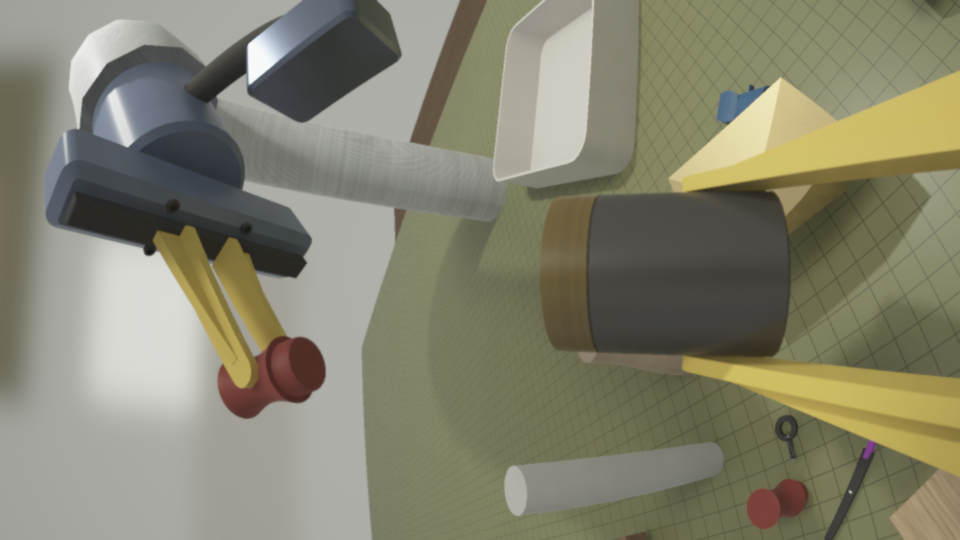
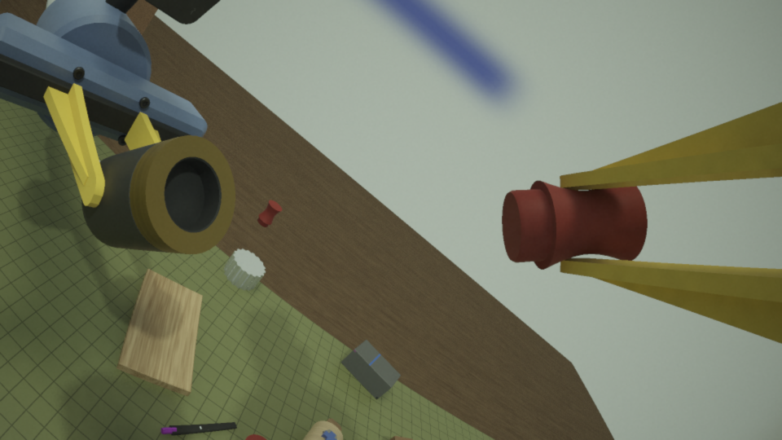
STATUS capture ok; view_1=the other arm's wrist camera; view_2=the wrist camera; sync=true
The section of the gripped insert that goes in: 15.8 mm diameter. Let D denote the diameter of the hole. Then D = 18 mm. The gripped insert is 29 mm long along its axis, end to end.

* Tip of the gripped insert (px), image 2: (510, 226)
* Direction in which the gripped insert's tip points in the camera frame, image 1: [0.89, -0.36, -0.28]
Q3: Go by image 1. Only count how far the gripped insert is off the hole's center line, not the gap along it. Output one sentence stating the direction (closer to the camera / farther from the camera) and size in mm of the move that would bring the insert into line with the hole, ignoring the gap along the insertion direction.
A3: Move it 7 mm closer to the camera.
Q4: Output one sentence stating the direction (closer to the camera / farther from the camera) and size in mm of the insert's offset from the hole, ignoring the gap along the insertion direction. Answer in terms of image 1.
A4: The insert is 7 mm farther from the camera.
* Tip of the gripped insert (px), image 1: (308, 362)
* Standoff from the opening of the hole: 71 mm
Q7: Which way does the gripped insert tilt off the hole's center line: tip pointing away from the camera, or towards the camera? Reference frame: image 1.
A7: Away
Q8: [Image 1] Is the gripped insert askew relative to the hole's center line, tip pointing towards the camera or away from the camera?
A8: Away
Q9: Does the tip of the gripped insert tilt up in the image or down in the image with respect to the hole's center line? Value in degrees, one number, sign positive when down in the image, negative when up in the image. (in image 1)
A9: -22
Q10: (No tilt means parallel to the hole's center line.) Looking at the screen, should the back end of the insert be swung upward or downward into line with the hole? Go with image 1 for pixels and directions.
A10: upward
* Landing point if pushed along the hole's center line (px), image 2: (255, 226)
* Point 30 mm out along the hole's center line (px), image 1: (427, 273)
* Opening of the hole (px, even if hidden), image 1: (562, 273)
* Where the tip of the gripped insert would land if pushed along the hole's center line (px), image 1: (566, 392)
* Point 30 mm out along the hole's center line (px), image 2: (287, 187)
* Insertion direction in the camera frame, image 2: [-0.92, 0.00, 0.38]
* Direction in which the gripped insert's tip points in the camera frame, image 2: [-1.00, 0.05, 0.01]
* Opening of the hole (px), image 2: (194, 194)
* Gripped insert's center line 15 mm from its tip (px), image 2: (572, 223)
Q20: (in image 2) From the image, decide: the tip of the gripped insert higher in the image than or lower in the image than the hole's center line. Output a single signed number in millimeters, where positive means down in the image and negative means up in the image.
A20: +9
